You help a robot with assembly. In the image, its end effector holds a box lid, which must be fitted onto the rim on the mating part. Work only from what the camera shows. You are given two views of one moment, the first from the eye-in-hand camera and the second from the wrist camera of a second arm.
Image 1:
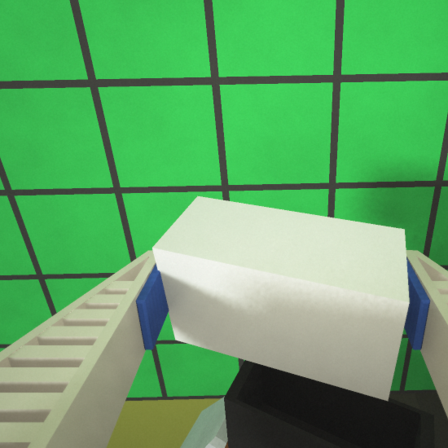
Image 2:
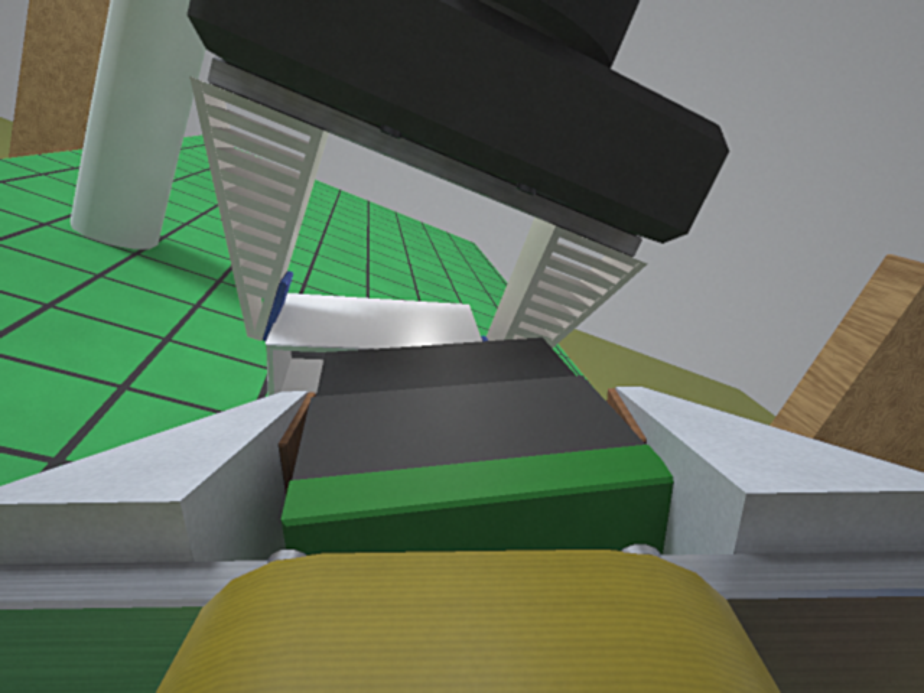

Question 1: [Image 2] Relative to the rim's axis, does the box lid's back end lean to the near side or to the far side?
Near side
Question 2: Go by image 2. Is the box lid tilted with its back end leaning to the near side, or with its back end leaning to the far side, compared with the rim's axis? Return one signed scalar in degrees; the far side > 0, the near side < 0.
-6
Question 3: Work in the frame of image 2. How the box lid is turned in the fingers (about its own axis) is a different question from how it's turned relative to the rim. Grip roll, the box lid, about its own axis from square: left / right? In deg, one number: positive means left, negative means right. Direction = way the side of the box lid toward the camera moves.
16
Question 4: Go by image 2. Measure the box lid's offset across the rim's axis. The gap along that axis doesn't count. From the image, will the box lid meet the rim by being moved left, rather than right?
No
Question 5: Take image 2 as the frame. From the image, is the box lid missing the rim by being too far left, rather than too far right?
Yes
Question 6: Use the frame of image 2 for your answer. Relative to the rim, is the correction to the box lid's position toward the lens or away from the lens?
Toward the lens
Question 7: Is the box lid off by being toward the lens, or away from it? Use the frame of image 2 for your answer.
Away from the lens, 5.2 mm.
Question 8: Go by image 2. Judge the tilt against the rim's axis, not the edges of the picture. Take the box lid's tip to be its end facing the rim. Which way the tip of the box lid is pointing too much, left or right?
It points too much to the left.
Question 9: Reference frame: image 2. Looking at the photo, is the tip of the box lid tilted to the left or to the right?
To the left.
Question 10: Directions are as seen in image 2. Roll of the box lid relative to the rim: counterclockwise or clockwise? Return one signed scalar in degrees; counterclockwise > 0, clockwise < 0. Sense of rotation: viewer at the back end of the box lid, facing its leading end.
7
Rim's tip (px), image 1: (326, 406)
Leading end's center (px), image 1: (284, 330)
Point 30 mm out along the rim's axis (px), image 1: (331, 317)
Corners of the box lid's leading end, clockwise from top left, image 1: (211, 280), (387, 320), (387, 401), (175, 340)
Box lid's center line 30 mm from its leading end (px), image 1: (281, 249)
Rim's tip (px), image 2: (438, 377)
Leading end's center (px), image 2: (377, 384)
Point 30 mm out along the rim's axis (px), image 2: (425, 335)
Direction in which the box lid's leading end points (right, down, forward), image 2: [0.13, 0.46, -0.88]
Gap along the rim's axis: 12.8 mm
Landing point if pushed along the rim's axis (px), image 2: (378, 406)
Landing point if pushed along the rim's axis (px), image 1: (284, 363)
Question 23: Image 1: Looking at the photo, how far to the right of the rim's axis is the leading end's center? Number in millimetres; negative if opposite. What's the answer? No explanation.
-12.0
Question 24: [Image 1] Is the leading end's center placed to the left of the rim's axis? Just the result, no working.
Yes
